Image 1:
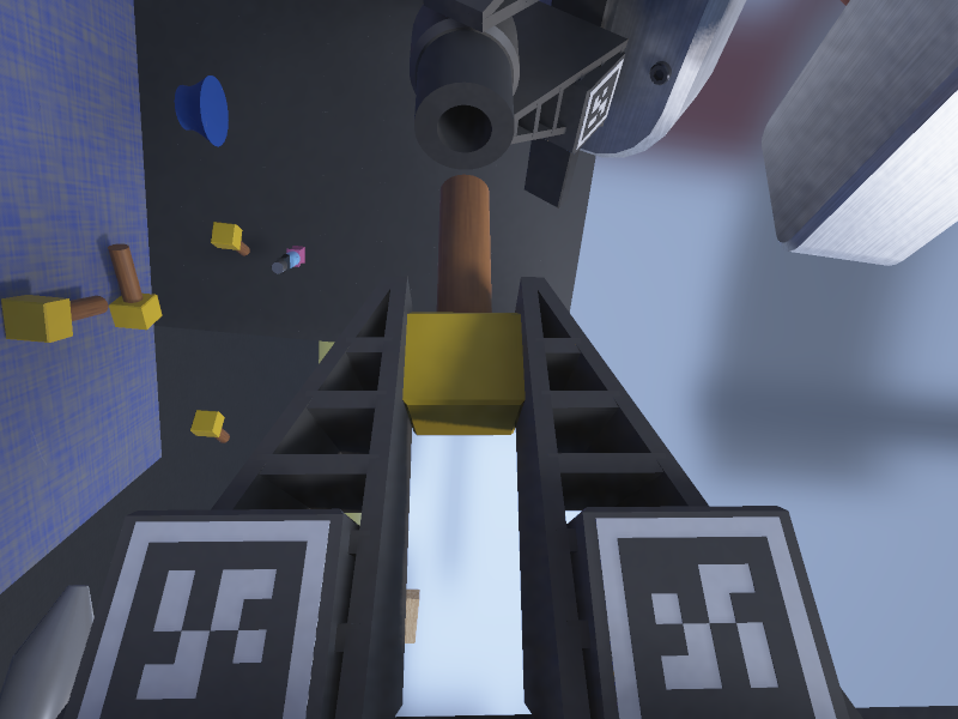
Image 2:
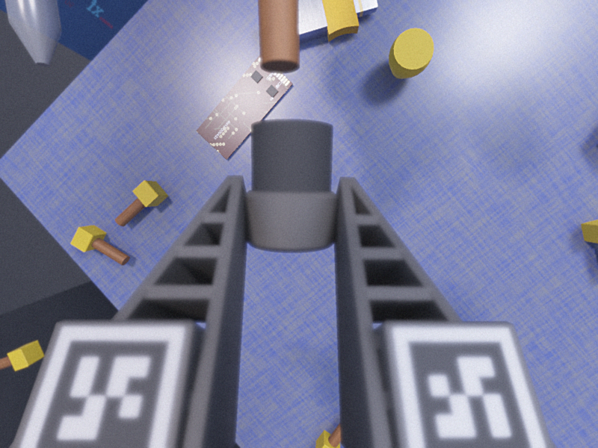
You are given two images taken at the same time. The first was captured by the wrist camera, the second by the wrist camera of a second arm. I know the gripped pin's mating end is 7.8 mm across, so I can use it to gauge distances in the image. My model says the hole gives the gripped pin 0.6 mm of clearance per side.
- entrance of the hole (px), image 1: (464, 130)
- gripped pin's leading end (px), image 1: (464, 193)
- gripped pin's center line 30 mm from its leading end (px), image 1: (464, 367)
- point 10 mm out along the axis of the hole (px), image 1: (464, 174)
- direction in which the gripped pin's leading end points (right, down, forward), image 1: [-0.01, -0.91, 0.41]
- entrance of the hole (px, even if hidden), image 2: (292, 126)
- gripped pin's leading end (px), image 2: (280, 67)
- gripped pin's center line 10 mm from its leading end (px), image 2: (278, 11)
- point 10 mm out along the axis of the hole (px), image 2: (292, 74)
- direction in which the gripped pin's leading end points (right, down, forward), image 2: [0.02, 0.99, 0.15]
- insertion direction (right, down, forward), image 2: [-0.02, 0.99, 0.15]
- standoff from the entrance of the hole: 11 mm
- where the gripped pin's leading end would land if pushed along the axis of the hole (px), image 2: (279, 126)
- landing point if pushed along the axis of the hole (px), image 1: (464, 143)
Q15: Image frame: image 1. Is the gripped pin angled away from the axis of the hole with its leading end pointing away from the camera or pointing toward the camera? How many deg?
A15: toward, 2°
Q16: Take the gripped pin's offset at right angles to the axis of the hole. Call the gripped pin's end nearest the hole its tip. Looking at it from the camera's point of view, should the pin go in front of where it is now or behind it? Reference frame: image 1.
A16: front
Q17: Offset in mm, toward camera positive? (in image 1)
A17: -3 mm
